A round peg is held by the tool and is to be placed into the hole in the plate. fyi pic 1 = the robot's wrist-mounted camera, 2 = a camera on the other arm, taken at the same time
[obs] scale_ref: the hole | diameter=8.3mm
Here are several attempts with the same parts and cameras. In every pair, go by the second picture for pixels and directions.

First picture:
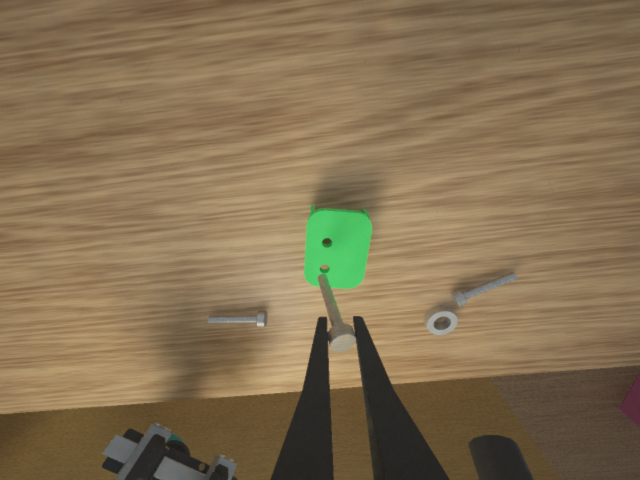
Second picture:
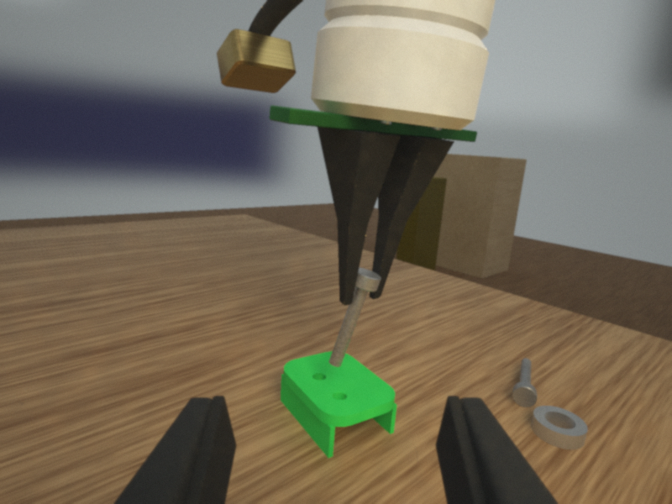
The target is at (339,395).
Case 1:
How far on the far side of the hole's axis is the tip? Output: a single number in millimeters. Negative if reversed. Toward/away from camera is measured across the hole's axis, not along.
1

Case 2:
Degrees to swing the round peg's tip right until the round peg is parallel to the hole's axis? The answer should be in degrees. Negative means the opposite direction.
14

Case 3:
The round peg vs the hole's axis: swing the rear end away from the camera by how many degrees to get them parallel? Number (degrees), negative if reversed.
-1

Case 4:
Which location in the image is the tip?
(335,363)

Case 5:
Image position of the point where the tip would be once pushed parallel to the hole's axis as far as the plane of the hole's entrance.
(332,393)

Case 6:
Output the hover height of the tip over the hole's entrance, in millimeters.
20 mm

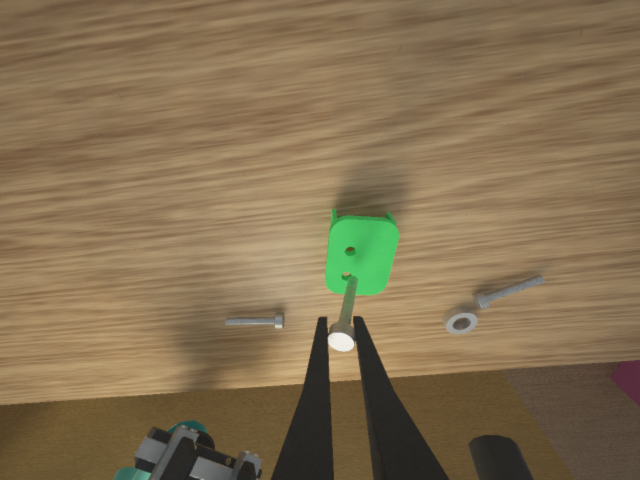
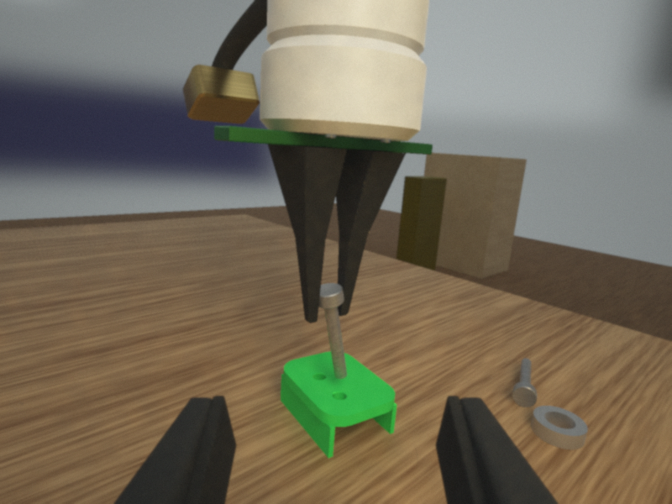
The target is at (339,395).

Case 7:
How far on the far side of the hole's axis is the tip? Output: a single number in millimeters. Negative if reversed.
6

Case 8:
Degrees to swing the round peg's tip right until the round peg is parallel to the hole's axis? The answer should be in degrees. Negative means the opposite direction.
-11

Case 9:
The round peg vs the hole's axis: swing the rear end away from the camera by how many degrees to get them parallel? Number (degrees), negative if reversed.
9

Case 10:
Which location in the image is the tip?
(340,374)

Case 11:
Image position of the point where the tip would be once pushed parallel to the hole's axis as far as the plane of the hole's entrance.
(339,390)

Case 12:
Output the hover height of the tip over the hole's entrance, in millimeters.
10 mm

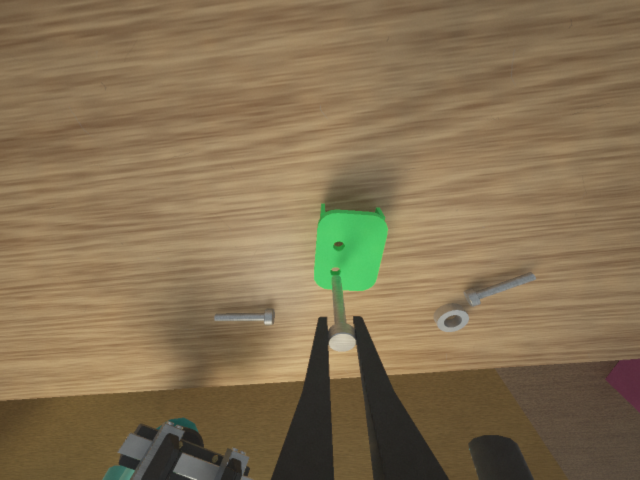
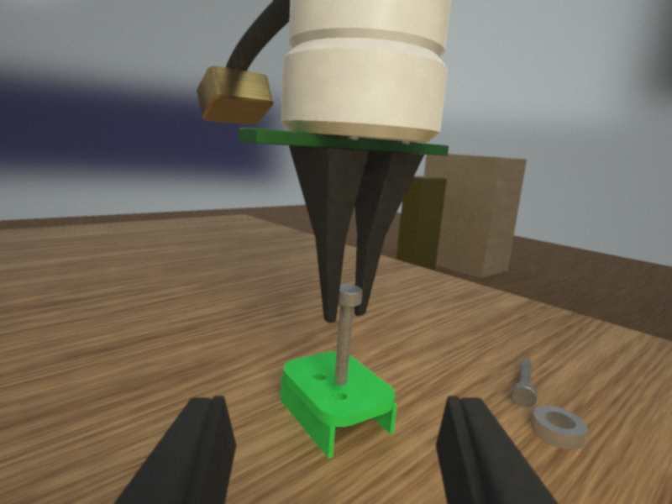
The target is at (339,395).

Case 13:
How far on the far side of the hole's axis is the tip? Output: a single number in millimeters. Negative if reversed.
0

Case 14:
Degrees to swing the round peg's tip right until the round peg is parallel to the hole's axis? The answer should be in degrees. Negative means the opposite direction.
0

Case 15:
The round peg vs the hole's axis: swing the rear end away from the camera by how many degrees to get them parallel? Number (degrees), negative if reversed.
0

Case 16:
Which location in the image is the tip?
(340,382)

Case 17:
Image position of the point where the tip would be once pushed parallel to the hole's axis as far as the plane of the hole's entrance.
(339,395)

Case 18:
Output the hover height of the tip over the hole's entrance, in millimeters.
9 mm

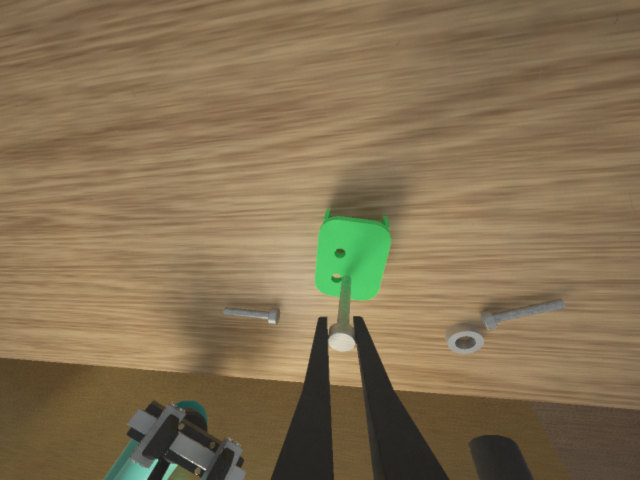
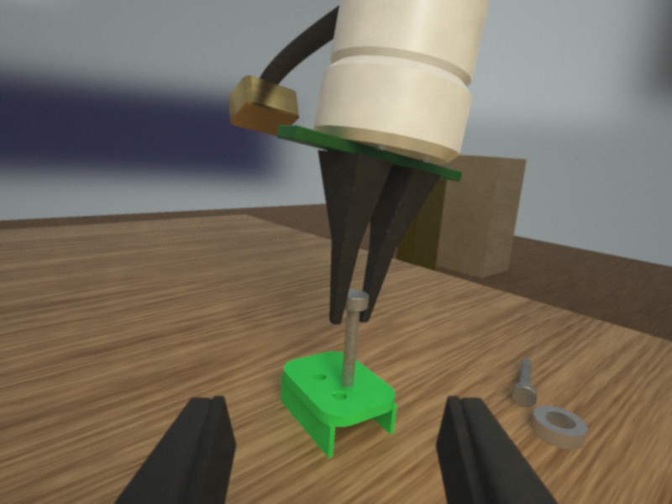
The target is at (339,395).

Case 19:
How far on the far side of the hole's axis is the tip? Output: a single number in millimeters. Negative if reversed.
7

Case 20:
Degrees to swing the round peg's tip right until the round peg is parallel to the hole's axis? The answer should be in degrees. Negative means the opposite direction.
0

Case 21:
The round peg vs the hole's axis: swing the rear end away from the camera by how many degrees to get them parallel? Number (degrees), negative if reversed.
0

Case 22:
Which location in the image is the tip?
(347,383)

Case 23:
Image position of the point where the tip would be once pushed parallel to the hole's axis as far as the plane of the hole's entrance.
(346,389)

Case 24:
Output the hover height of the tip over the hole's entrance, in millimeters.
4 mm

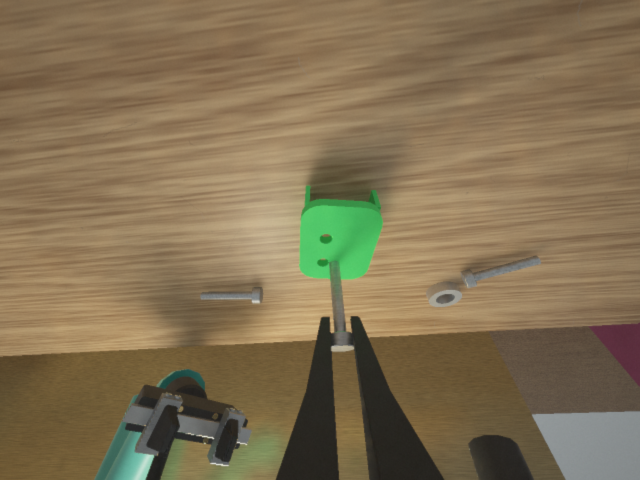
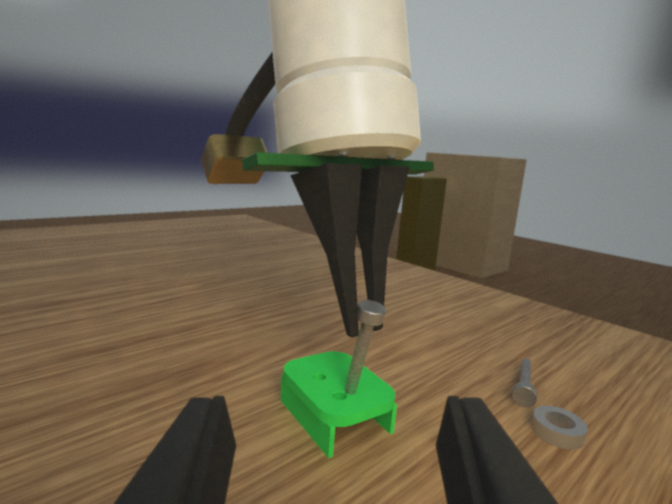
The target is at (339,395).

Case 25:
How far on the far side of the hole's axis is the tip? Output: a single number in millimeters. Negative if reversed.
5

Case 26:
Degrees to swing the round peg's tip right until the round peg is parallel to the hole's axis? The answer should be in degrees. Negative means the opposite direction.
8

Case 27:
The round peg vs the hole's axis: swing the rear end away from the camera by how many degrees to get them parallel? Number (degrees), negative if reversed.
6

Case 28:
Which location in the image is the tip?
(350,390)

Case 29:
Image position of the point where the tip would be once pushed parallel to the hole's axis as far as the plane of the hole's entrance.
(350,391)

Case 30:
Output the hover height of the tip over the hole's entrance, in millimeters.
1 mm
